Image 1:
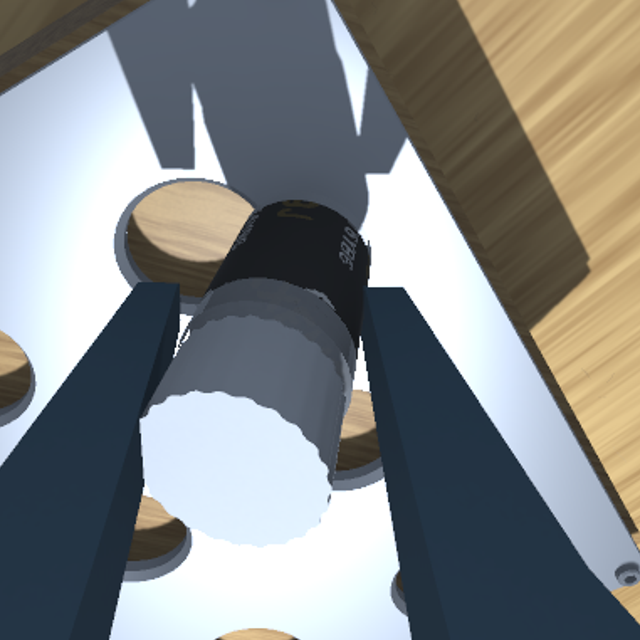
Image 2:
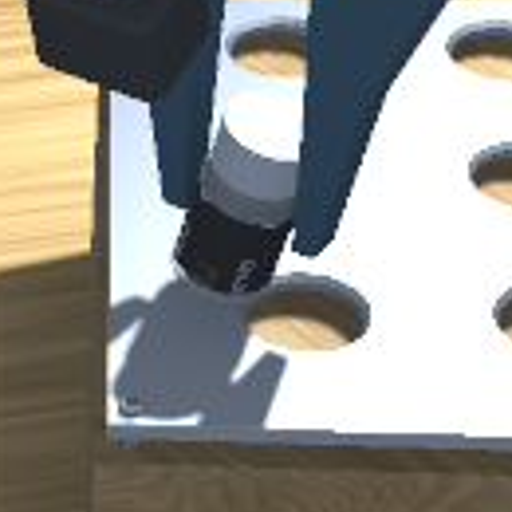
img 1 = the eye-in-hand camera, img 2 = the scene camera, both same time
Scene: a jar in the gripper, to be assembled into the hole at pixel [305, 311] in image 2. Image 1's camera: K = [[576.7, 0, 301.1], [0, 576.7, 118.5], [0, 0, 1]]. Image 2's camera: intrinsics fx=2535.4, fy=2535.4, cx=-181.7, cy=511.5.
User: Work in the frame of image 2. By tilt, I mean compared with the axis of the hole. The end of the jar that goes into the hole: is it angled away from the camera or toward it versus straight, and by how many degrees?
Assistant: Away from the camera, 6°
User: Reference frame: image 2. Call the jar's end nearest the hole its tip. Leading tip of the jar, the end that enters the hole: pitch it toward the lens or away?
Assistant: Toward the lens
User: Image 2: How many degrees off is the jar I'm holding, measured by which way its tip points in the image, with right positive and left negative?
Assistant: -12°
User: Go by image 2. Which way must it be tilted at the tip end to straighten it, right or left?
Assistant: right
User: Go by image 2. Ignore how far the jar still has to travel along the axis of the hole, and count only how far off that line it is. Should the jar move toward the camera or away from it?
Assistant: toward
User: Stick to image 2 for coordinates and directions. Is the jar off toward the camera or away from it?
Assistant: away
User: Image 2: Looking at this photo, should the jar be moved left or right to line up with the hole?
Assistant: It should be moved right.
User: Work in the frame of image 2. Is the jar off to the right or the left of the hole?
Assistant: It's off to the left.
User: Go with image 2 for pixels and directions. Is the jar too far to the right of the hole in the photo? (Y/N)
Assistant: N
